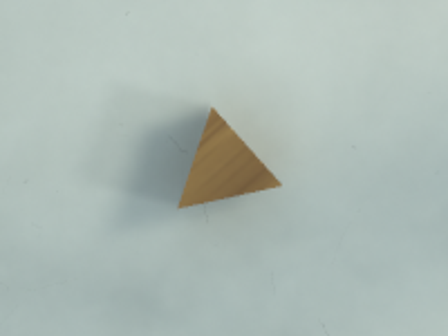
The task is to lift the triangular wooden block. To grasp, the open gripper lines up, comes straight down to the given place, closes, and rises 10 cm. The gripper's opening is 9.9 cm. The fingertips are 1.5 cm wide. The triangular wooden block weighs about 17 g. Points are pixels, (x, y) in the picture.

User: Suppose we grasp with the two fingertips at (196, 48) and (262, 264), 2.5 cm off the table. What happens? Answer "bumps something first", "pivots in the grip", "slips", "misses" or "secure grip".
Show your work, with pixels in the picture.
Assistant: Way in: clear.
The fingers overlap it by 0.6 cm from their tips.
Width at the pads: 4.0 cm
Once gripped, the pads press on it head-on.
Weight: about 17 g
Center of mass: (224, 166), 0.6 cm horizontally from the middle of where it's gripped
The pads can hold that.
Answer: secure grip
